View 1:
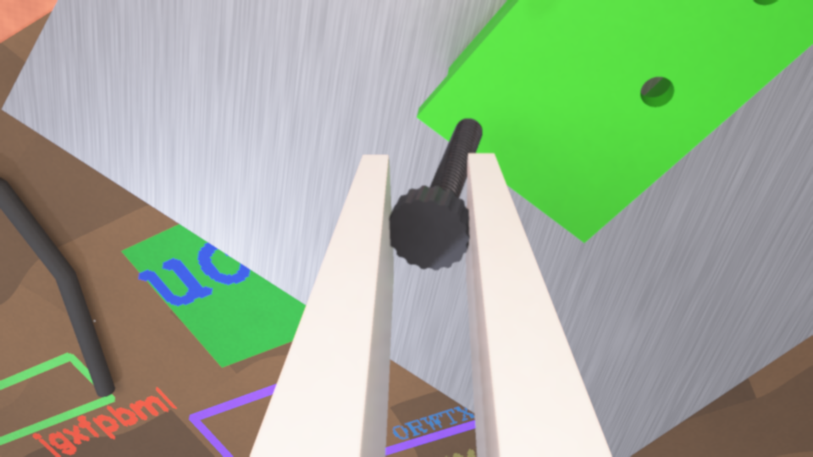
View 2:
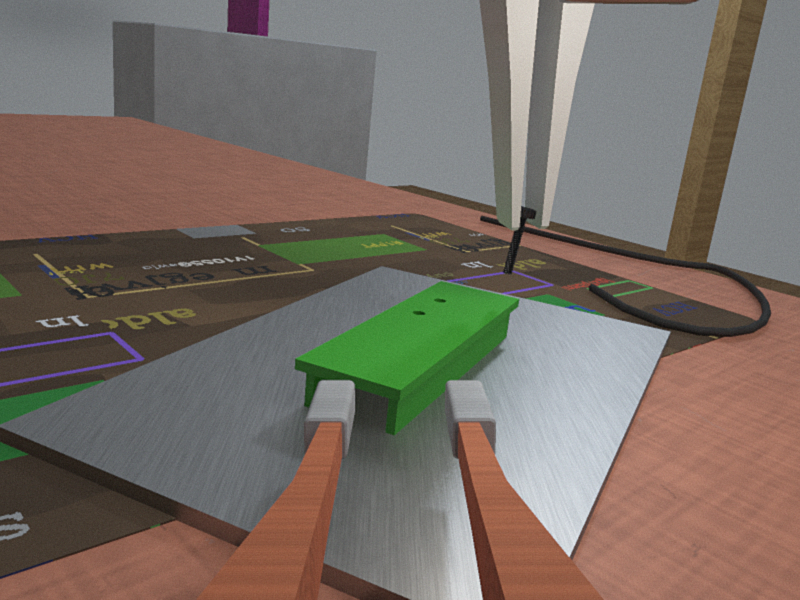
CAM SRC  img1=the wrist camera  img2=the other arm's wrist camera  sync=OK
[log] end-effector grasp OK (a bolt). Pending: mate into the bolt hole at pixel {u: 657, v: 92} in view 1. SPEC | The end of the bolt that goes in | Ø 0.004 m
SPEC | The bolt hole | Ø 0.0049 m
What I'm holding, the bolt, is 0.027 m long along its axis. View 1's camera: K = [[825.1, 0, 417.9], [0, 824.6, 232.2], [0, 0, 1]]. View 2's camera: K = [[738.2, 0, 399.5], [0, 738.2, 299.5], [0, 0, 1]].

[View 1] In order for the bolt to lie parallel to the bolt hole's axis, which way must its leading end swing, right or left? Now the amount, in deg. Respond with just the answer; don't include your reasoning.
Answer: left, 7°
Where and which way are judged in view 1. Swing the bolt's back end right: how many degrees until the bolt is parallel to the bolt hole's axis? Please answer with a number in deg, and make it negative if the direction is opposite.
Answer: 7
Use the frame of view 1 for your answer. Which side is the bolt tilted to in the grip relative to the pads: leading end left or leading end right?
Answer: right
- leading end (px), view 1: (469, 130)
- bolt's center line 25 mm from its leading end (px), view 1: (430, 228)
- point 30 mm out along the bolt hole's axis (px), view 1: (691, 198)
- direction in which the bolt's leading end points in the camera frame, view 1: [0.23, -0.55, 0.80]
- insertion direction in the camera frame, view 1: [0.10, -0.55, 0.83]
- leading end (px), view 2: (507, 273)
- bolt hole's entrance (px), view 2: (440, 300)
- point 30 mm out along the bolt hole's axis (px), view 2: (449, 225)
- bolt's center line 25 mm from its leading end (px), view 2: (523, 212)
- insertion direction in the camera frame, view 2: [-0.10, 0.95, 0.30]
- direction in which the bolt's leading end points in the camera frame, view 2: [-0.22, 0.94, 0.26]
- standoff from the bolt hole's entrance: 11.9 mm
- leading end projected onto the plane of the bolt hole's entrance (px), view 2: (503, 301)
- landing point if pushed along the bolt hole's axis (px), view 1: (473, 94)
